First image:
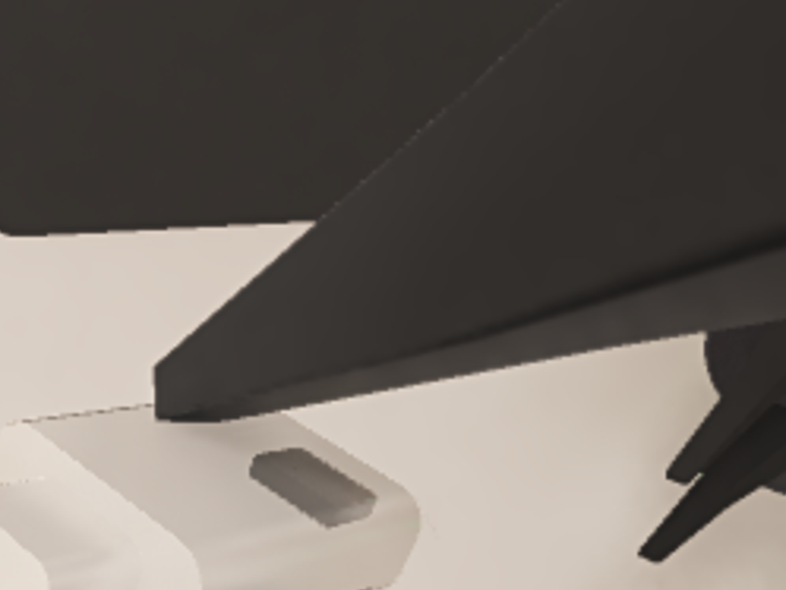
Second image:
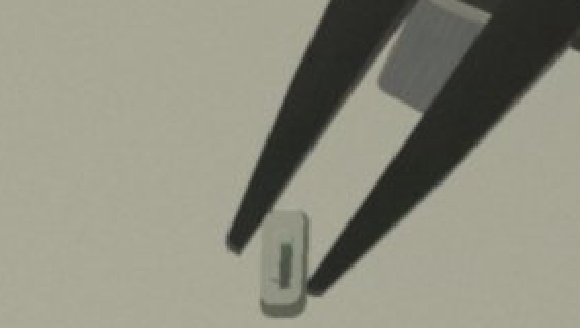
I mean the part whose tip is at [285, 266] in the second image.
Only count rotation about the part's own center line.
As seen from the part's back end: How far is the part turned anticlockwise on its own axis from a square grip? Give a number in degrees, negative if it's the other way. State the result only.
-32
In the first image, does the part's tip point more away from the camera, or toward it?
away
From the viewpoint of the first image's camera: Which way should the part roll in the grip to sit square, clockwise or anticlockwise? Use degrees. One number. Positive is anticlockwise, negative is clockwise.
32
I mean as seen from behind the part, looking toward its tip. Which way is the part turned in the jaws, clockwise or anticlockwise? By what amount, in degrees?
clockwise, 32°
